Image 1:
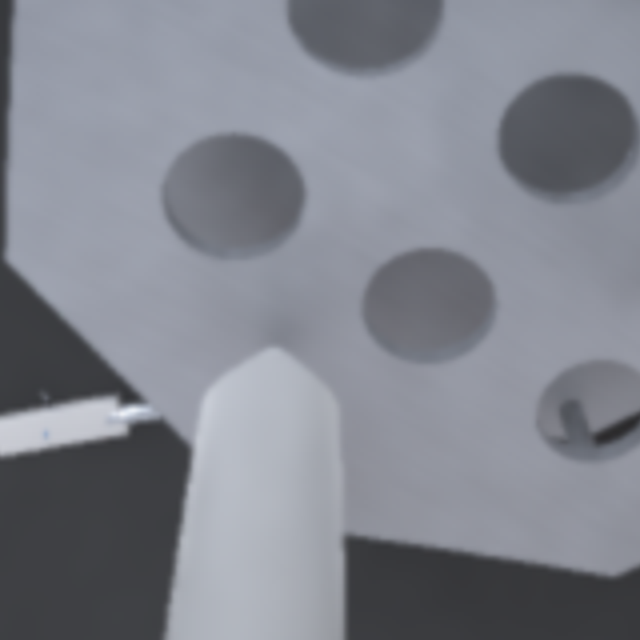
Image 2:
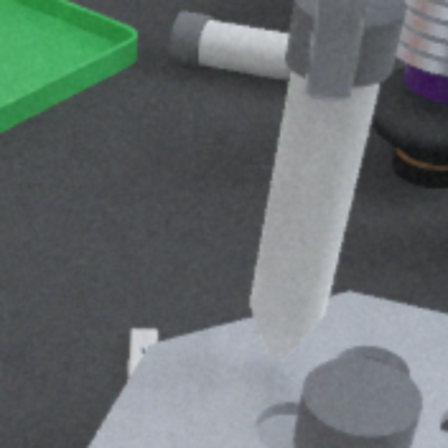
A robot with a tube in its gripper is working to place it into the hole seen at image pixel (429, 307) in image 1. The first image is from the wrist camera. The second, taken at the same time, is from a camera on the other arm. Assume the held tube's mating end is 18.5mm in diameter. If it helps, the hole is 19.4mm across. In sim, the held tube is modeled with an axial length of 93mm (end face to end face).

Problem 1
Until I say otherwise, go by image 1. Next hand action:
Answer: Swing the tube's tail end 2 degrees farther from the camera, pivoting on its tip. Move the tube 22.6 mm right and 6.1 mm closer to the camera. Then guide it straight in.
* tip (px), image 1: (274, 361)
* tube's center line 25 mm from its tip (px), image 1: (267, 456)
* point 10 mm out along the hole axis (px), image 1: (435, 341)
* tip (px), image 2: (276, 356)
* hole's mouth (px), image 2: (294, 428)
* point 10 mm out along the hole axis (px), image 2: (300, 398)
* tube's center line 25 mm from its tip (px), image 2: (293, 278)
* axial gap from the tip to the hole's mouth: 3.6 mm
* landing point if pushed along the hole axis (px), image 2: (275, 367)
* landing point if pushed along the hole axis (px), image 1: (274, 349)

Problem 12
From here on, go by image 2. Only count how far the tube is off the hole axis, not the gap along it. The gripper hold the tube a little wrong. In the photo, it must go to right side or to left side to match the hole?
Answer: Right side

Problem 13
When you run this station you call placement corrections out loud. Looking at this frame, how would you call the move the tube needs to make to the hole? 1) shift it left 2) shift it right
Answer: 2
